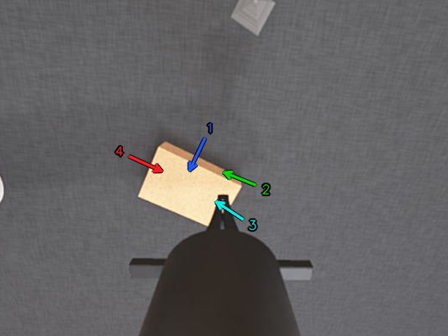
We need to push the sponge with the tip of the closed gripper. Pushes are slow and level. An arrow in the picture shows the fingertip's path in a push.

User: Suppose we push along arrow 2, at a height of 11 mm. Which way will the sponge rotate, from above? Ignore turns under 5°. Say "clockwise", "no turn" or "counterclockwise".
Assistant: counterclockwise

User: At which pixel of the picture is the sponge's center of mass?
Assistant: (191, 186)

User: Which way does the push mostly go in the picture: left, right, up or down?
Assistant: left

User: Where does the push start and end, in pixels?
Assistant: From (254, 184) to (224, 172)
